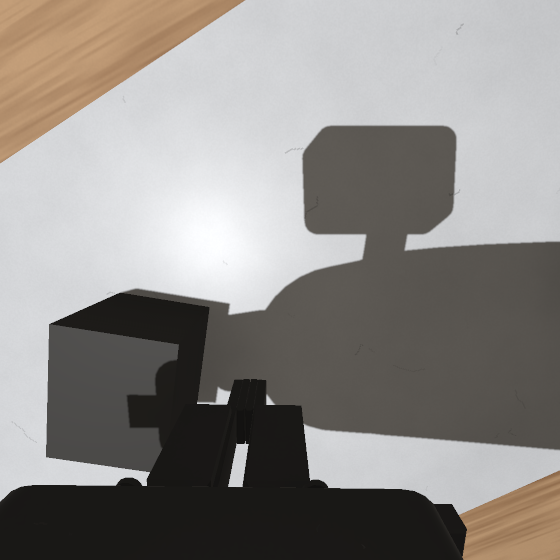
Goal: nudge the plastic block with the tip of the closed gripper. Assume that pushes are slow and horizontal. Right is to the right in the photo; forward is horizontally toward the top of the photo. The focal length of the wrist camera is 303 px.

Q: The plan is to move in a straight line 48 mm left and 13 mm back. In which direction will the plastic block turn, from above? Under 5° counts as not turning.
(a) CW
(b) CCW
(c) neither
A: a
